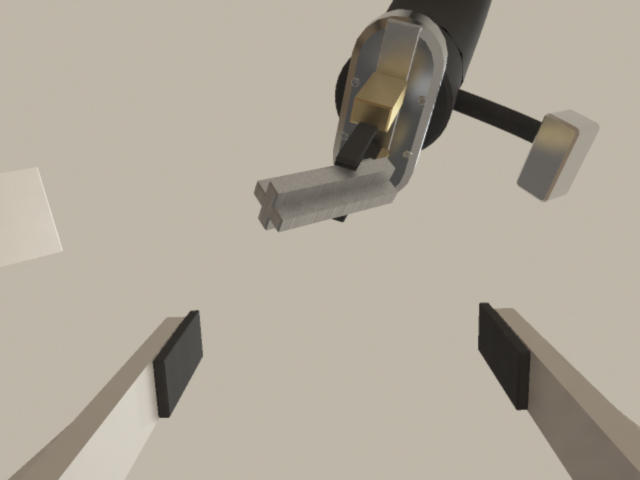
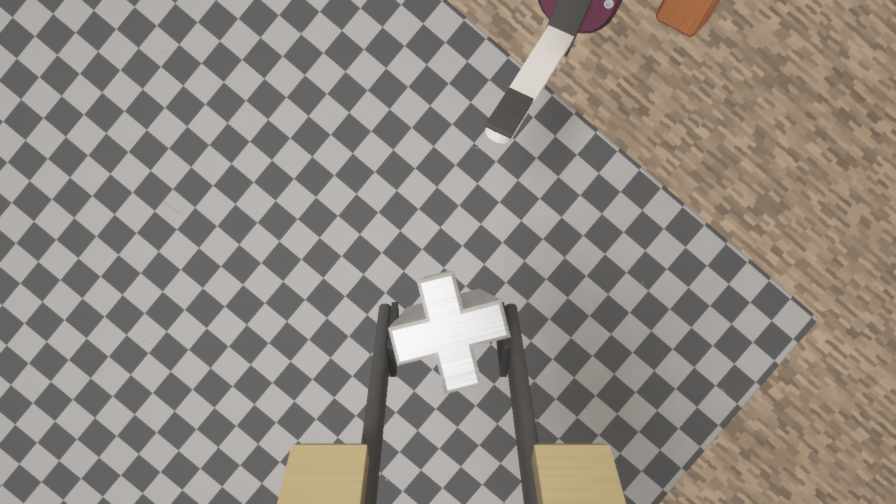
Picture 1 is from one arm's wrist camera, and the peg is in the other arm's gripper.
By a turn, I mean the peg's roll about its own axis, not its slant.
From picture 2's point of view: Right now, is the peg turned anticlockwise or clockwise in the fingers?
Anticlockwise
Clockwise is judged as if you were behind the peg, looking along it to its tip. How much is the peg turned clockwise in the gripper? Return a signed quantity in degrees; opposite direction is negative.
-14
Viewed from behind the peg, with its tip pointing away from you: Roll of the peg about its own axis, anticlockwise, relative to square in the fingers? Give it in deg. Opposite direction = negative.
14
